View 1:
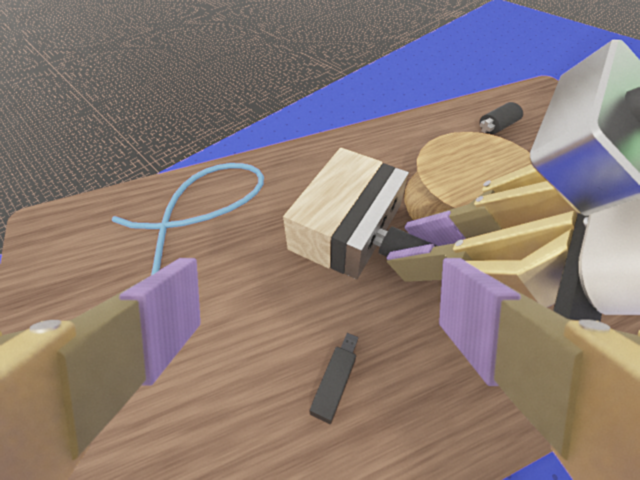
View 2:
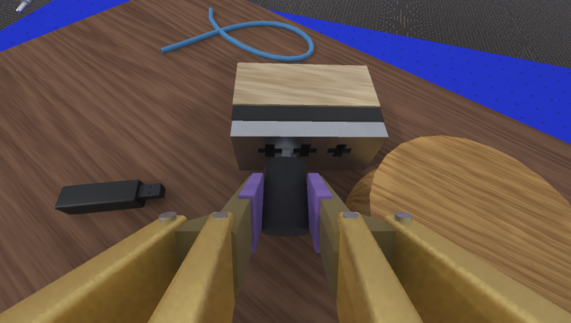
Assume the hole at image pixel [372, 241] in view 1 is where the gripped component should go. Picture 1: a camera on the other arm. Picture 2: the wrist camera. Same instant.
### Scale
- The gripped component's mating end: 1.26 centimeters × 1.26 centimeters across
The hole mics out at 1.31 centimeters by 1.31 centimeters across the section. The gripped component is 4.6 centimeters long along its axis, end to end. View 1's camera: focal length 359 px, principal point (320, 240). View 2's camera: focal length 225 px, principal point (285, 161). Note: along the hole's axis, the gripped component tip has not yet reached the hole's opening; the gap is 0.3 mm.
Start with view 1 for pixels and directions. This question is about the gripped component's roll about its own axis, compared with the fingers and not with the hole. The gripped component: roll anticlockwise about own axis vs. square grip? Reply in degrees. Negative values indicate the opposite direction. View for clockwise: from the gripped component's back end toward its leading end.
-5
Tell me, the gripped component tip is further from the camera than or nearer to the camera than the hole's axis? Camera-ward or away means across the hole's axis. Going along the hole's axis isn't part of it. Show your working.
View 1: leading end at (377, 236), hole at (372, 241)
View 2: leading end at (285, 155), hole at (269, 151)
Let g be the gap along the axis, d the offset away from view 1's camera, and s the offset downward in view 1
s ≈ -4.9 mm
In view 1 it looks 1.9 mm out along the axis: 0.98 g + 0.18 d = 1.9
In view 2 it looks 9.4 mm across the axis (right is positive): 0.62 d - 0.79 s = 9.4
Solving: g = 0.3 mm, d = 8.9 mm
So: Further
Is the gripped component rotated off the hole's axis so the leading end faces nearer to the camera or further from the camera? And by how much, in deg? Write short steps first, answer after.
If it were straight, the gripped component would be seen about 80° from end-on
It's seen about 79° from end-on
Its back end leans 80 - 79 = 1° nearer to the camera, so its leading end points further from the camera
So: 1° further
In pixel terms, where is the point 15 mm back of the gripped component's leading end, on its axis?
(395, 244)
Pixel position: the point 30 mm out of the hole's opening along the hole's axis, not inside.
(411, 257)
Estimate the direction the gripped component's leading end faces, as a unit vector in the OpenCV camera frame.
[-0.86, -0.40, 0.32]
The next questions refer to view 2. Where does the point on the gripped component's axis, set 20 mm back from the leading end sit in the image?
(285, 185)
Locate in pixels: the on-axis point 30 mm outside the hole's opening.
(269, 199)
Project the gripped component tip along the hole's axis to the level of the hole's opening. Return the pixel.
(285, 155)
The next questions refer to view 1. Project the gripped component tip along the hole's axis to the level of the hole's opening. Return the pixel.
(376, 235)
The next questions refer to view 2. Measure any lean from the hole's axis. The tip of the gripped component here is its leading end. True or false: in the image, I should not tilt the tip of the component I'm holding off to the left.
False
